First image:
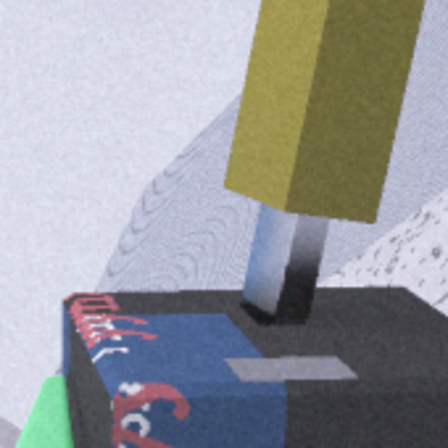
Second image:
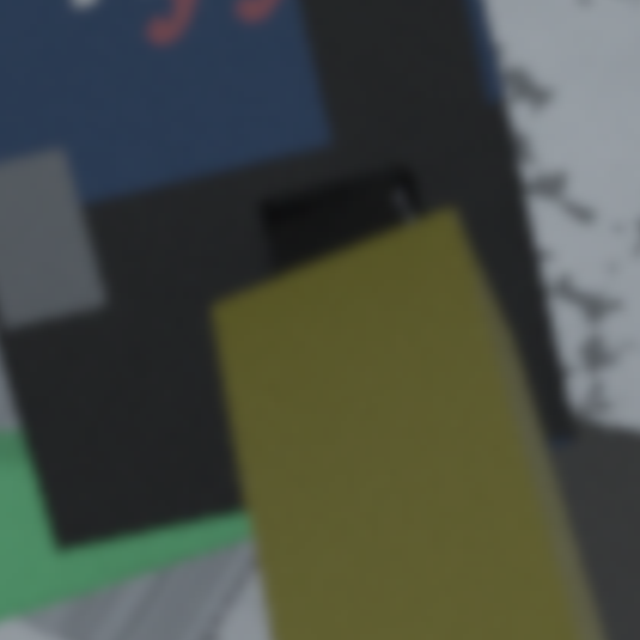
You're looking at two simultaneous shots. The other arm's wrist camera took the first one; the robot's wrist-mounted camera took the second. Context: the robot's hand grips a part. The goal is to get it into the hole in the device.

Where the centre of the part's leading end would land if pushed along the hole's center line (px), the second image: (338, 222)
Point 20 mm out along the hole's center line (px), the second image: (358, 354)
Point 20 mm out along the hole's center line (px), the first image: (280, 119)
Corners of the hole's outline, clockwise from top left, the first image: (235, 301), (282, 300), (309, 325), (259, 326)

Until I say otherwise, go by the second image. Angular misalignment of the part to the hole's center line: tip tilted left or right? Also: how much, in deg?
Left, 3.5°

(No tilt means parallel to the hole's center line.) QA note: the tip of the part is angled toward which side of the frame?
Left
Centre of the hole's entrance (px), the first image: (271, 313)
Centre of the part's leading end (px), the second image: (339, 225)
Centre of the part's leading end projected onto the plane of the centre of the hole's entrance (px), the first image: (273, 313)
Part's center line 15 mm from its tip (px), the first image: (304, 165)
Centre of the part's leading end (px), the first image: (274, 308)

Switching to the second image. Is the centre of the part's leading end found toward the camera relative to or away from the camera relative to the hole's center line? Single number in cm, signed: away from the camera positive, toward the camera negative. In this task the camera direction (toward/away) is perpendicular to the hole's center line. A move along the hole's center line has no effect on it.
0.02

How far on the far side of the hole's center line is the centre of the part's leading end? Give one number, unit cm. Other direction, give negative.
0.02

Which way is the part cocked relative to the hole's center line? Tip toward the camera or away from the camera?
Toward
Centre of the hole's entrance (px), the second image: (342, 218)
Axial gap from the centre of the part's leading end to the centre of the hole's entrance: 0.05 cm
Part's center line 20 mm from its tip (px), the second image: (384, 413)

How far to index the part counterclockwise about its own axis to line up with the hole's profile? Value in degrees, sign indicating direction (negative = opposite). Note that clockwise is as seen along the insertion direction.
-9.8

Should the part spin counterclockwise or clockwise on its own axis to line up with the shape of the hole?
Clockwise
